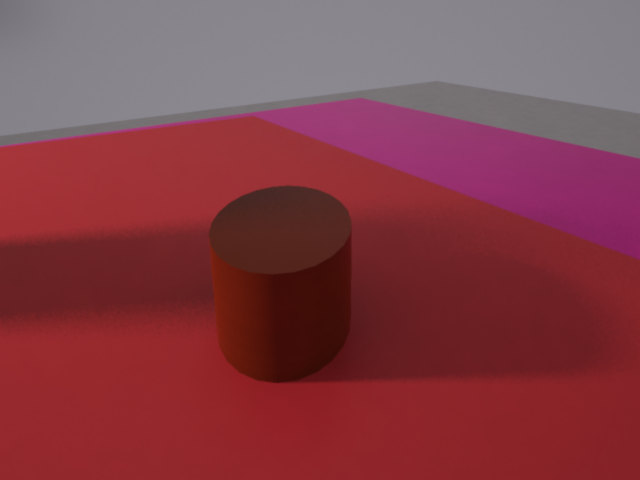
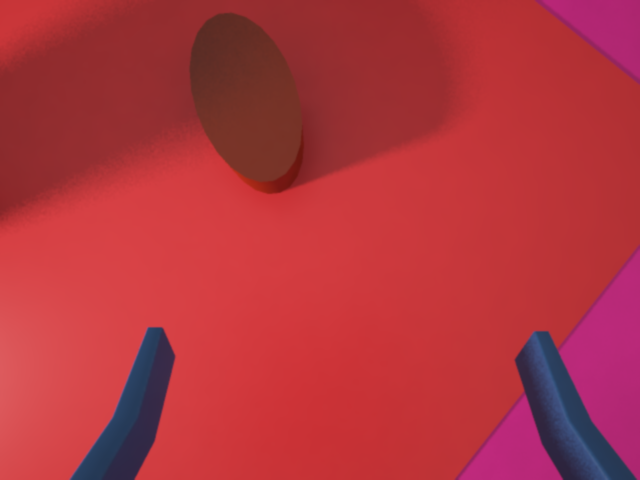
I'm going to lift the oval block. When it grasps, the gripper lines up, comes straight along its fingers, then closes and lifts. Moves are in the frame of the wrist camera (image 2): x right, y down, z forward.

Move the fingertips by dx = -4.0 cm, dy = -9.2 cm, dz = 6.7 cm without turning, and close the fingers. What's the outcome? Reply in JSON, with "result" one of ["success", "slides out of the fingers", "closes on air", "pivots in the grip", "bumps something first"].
{"result": "success"}
